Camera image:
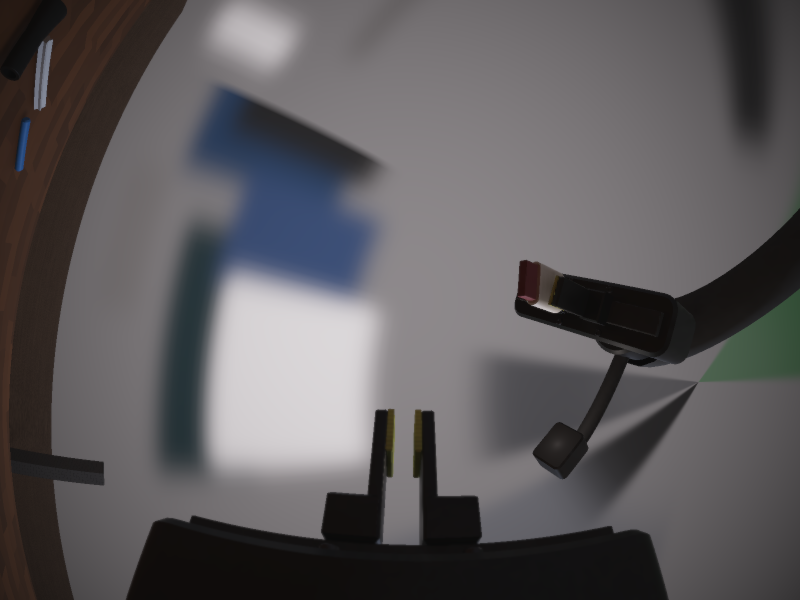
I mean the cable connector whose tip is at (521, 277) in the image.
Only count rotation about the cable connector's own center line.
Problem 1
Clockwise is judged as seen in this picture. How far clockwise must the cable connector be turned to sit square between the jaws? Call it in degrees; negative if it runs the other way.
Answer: 16

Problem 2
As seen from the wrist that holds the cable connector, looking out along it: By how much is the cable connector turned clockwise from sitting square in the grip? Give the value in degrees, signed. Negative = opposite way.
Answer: 16

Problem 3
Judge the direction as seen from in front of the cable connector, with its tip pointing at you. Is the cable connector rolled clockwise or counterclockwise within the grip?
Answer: counterclockwise
